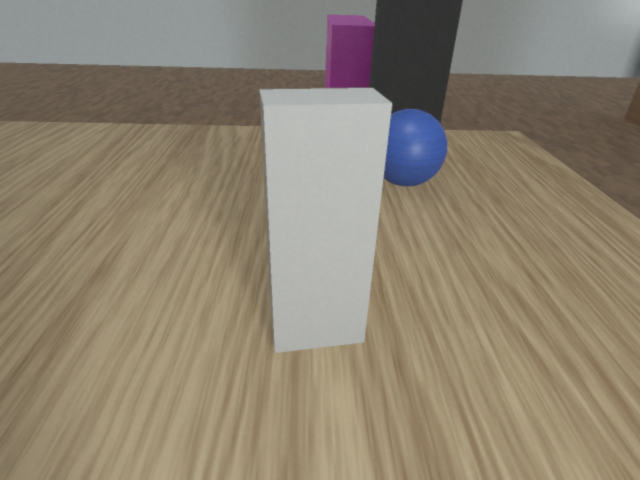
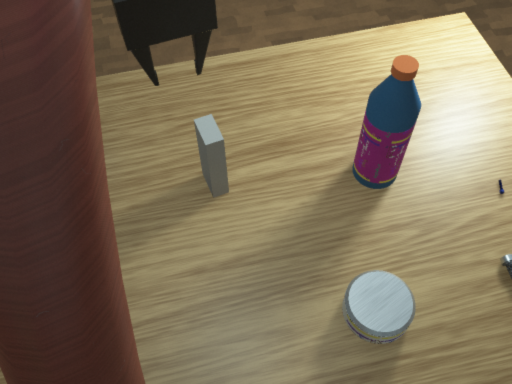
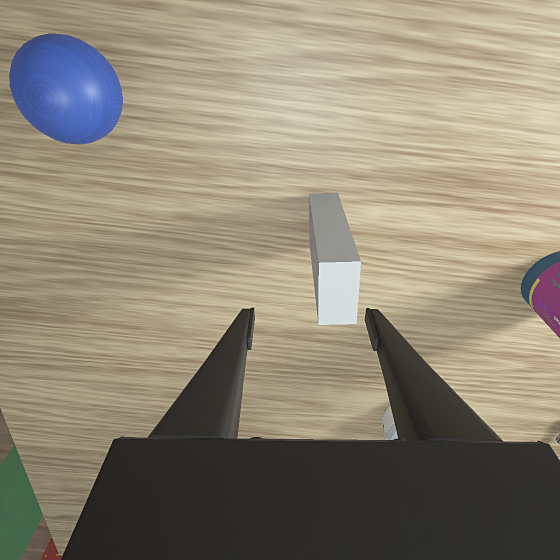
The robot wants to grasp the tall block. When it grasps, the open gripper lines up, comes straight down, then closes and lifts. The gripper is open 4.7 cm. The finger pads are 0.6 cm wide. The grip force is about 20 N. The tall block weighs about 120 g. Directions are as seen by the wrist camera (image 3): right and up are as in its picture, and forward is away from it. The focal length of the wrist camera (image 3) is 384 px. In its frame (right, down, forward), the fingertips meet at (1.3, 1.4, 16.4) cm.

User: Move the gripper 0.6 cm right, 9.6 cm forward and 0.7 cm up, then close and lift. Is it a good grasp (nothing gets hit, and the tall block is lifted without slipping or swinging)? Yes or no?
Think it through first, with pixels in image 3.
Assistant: Open fingertips: (272, 290) and (342, 291)
Their height above the table: 10.1 cm
Way in: a finger hits the tall block at (348, 304).
Answer: No
